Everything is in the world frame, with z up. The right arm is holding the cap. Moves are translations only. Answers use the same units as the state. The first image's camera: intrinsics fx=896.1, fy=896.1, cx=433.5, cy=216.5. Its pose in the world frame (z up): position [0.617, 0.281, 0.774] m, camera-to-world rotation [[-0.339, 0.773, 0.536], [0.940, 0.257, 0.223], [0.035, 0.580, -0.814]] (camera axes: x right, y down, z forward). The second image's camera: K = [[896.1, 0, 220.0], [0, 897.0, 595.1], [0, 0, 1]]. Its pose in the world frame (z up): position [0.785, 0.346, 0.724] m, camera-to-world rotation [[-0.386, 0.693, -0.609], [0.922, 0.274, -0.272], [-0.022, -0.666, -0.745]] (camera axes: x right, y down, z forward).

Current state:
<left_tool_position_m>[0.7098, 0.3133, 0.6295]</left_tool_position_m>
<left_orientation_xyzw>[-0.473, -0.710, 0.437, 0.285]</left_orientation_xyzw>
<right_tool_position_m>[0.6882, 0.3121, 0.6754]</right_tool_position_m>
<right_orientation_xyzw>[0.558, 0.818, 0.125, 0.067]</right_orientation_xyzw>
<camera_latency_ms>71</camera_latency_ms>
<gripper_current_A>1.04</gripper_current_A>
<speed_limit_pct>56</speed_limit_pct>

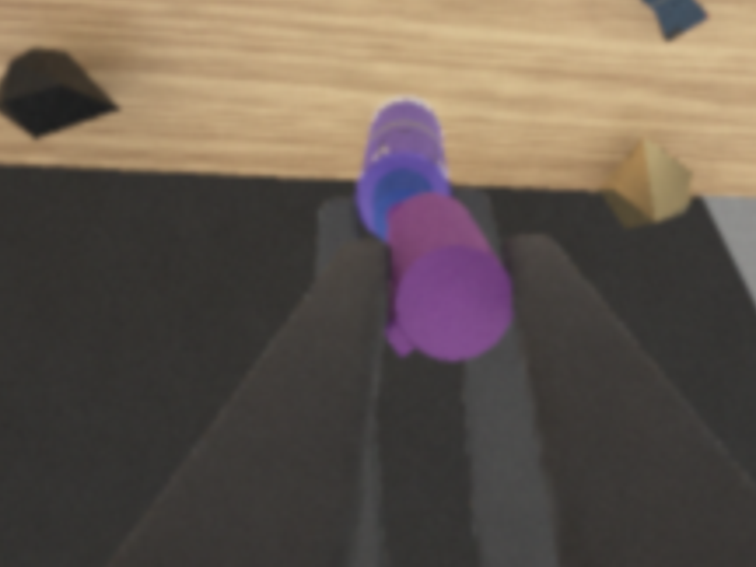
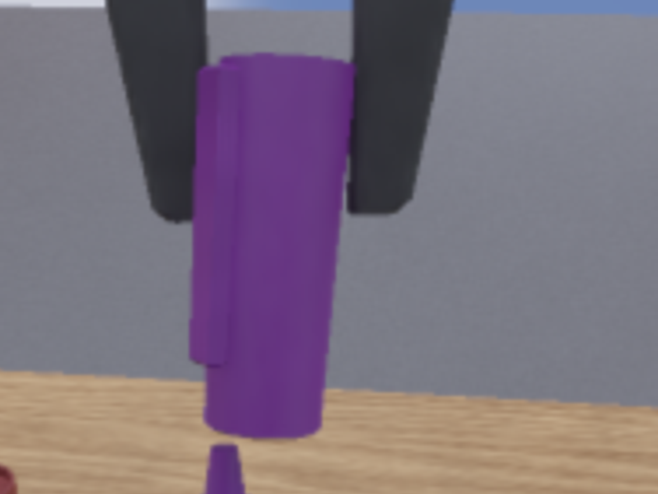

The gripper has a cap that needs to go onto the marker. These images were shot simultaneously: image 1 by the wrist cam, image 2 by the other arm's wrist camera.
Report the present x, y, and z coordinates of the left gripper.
[0.7098, 0.3133, 0.6295]
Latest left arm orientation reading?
[-0.473, -0.710, 0.437, 0.285]
